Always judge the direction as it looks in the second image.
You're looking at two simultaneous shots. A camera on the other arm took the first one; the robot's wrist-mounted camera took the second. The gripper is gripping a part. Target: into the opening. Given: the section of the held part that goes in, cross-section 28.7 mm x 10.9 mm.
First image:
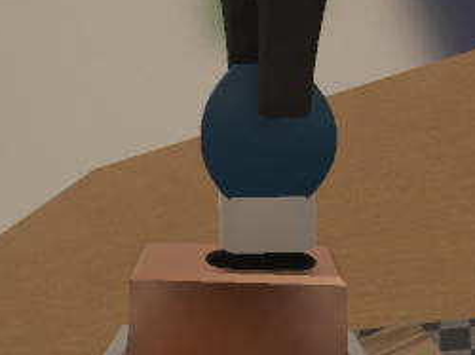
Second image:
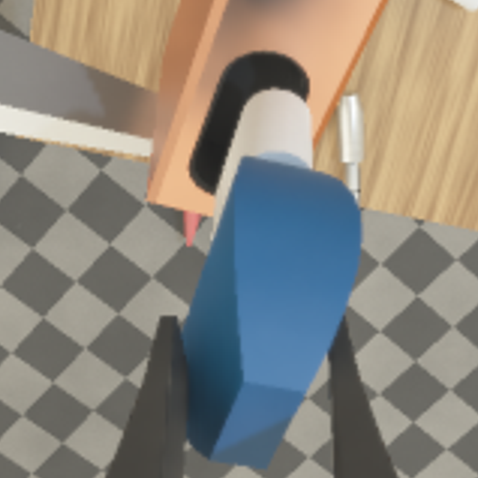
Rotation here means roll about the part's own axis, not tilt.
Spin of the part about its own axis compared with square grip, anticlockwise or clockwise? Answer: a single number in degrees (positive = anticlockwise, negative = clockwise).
-19
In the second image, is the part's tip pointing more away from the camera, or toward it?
Away
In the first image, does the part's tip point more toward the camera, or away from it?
Away
